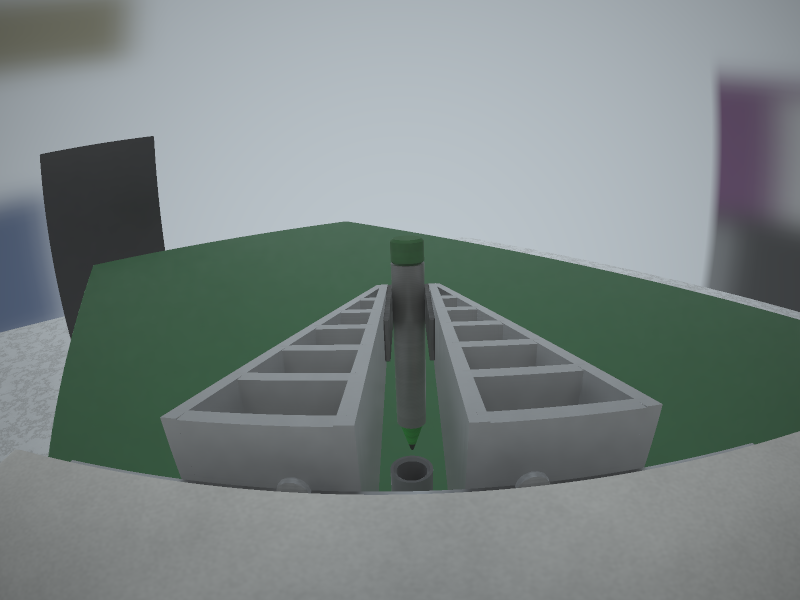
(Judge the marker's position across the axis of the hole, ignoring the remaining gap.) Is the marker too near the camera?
Yes
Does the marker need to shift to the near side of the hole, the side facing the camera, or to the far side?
far
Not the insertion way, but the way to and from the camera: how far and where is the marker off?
8 mm too close to the camera
